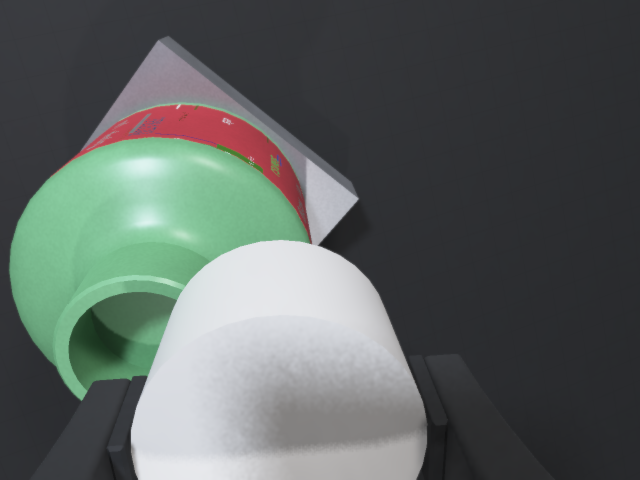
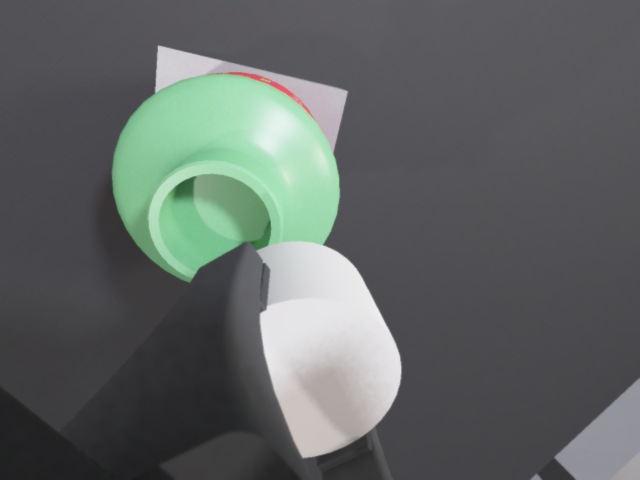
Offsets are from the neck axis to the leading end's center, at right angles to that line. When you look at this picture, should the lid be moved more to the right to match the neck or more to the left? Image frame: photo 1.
left
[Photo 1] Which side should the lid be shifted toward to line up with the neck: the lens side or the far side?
the far side
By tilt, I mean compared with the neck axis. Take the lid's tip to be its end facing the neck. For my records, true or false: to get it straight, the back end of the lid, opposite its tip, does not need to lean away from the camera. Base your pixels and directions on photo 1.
False
